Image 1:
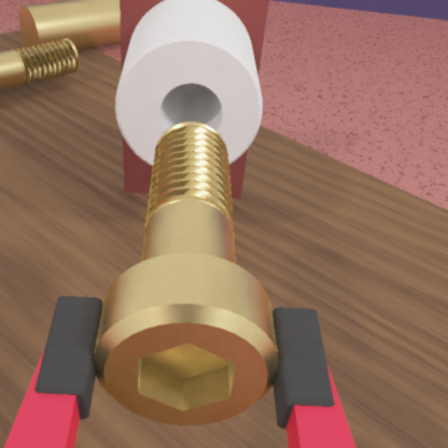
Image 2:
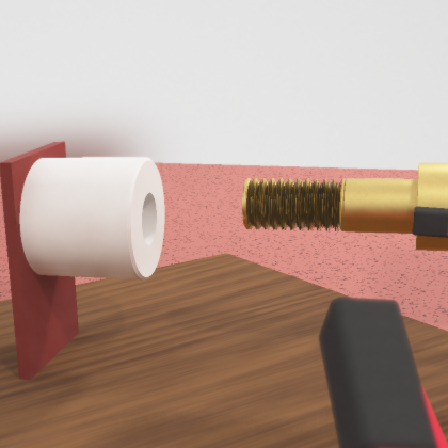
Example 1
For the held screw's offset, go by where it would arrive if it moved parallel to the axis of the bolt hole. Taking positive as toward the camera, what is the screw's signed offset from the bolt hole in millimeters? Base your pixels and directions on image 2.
+1 mm
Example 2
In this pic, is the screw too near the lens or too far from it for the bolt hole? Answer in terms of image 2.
Too near
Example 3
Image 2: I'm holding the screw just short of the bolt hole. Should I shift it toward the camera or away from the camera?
I should shift it away from the camera.
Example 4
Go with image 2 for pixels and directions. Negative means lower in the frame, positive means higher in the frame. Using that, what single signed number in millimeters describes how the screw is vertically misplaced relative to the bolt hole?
+6 mm
